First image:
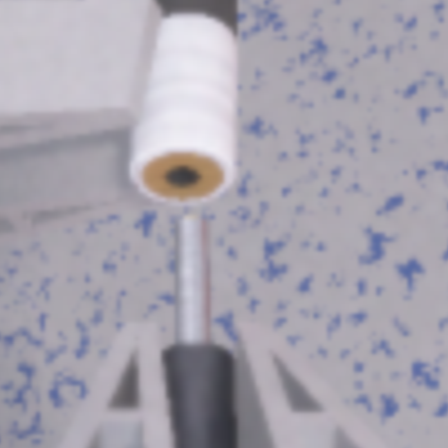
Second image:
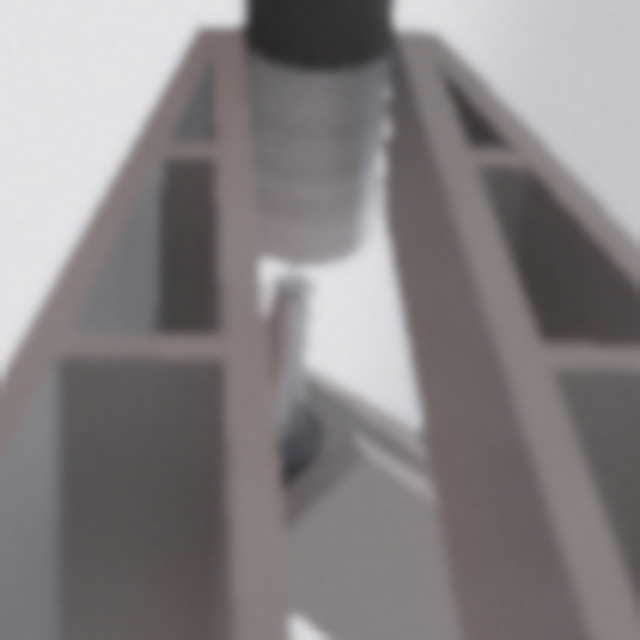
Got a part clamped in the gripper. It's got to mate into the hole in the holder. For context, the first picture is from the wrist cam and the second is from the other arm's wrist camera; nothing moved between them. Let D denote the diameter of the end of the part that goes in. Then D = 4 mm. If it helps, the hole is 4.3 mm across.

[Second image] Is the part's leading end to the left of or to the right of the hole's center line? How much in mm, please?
left, 0.4 mm
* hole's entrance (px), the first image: [182, 176]
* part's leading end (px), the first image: [190, 221]
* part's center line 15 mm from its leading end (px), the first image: [193, 336]
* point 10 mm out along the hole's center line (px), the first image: [180, 249]
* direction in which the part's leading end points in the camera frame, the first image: [0.03, -0.90, 0.43]
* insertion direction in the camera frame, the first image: [0.07, -0.90, 0.43]
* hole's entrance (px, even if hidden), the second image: [302, 228]
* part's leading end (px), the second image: [294, 280]
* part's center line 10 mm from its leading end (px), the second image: [285, 366]
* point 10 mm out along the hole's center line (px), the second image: [295, 321]
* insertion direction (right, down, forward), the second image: [0.02, -0.84, -0.54]
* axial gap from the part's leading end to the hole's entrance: 6.4 mm
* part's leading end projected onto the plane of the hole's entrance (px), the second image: [298, 220]
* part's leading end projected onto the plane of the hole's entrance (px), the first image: [192, 175]
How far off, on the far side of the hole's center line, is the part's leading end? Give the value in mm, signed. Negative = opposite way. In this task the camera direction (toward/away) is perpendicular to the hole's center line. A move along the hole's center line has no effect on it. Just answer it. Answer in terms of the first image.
-0.2
